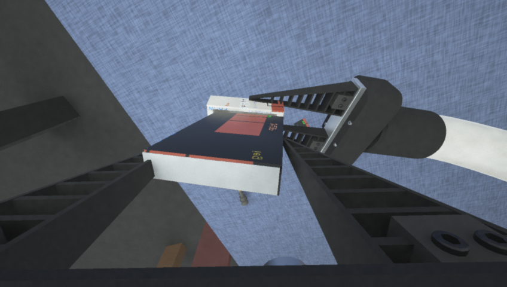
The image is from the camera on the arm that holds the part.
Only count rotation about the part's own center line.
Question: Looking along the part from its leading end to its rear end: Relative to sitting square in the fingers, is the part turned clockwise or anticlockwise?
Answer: anticlockwise

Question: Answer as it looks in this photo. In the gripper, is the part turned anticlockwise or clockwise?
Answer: clockwise
